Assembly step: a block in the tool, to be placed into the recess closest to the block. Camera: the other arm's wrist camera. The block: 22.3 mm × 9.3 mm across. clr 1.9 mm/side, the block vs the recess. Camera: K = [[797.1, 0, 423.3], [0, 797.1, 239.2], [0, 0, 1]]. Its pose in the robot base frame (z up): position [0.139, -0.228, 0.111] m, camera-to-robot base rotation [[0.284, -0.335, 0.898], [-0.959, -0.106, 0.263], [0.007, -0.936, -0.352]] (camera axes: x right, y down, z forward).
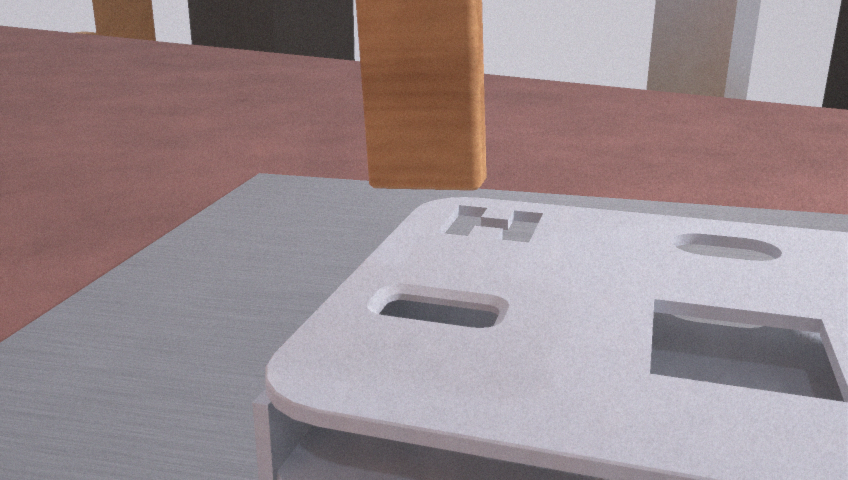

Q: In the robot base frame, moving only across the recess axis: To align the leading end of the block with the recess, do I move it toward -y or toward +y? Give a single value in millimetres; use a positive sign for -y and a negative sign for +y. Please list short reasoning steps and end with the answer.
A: Move to the right ≈ 2.4 mm, along [0.27, -0.96, 0.00]
Move further from the camera ≈ 6.0 mm, along [0.96, 0.27, 0.00]
y: 2.4 × -0.96 + 6.0 × 0.27 = -0.7 mm
Final answer: +0.7
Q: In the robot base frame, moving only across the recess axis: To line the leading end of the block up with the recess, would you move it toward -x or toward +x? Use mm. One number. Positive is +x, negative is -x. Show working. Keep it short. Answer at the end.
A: Move to the right ≈ 2.4 mm, along [0.27, -0.96, 0.00]
Move further from the camera ≈ 6.0 mm, along [0.96, 0.27, 0.00]
x: 2.4 × 0.27 + 6.0 × 0.96 = 6.4 mm
Final answer: +6.4
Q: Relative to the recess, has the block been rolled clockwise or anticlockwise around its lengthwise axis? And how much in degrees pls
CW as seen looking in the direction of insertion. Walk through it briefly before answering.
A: Across its bottom, its midline runs from [377, 183] to [480, 184]
Matched to the recess, that would run from [378, 182] to [479, 185]
So it's rolled about 2° anticlockwise
Final answer: anticlockwise, 2°
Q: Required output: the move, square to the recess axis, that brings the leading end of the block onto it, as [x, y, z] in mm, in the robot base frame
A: [6.4, -0.7, 0.0]
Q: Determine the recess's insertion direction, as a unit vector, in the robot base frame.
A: [0.00, 0.00, -1.00]
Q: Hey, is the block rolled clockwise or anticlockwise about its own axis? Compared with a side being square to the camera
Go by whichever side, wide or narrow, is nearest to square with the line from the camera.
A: clockwise
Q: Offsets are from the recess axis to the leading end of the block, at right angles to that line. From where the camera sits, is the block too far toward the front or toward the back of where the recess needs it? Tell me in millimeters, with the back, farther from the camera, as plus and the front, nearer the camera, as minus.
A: -6.0 mm
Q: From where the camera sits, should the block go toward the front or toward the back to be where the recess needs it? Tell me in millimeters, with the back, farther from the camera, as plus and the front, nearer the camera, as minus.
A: +6.0 mm
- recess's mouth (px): [438, 304]
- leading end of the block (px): [428, 183]
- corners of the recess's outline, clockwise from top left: [391, 285], [502, 299], [490, 325], [371, 309]
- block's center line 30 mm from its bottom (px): [420, 27]
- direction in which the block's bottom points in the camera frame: [0.05, 0.94, 0.33]
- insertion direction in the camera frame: [-0.01, 0.94, 0.35]
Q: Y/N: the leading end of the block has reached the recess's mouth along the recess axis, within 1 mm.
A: no
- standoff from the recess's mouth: 29.0 mm
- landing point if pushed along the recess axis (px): [426, 316]
